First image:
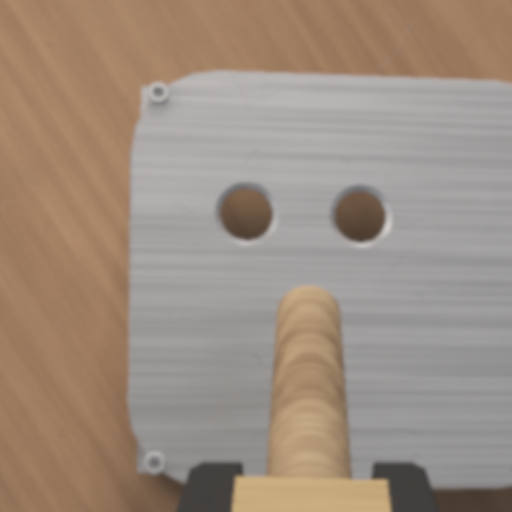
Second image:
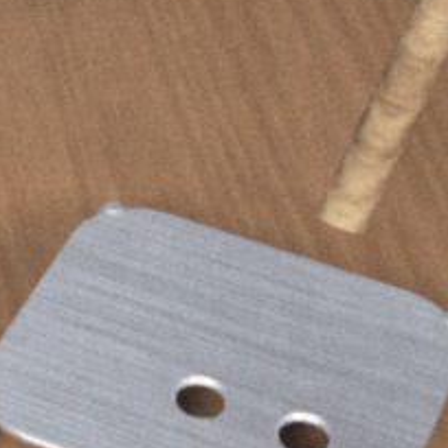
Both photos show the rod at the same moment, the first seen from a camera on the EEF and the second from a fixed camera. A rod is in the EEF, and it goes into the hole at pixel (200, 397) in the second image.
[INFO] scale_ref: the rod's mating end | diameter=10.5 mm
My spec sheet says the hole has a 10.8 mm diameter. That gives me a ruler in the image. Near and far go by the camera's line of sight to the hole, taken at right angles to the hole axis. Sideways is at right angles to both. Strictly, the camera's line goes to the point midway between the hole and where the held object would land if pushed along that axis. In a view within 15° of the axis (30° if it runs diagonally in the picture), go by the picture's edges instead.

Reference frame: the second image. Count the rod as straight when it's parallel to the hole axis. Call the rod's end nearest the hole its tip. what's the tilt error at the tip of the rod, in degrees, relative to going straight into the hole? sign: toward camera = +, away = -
+28.0°
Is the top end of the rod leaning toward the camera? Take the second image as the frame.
No
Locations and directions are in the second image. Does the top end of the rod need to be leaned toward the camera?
Yes
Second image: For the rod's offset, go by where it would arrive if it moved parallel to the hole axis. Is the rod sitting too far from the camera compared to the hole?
Yes
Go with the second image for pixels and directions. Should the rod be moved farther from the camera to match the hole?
No
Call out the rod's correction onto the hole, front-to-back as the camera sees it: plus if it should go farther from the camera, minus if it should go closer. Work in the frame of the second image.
-21.1 mm
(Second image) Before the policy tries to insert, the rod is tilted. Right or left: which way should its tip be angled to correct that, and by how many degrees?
Right, 10.7 degrees
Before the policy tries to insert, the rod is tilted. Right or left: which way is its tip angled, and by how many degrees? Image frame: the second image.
Left, 10.7 degrees
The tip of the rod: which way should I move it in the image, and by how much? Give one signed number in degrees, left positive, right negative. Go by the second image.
-10.7°
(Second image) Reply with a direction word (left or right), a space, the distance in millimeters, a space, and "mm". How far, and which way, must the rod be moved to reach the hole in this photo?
left 19.5 mm
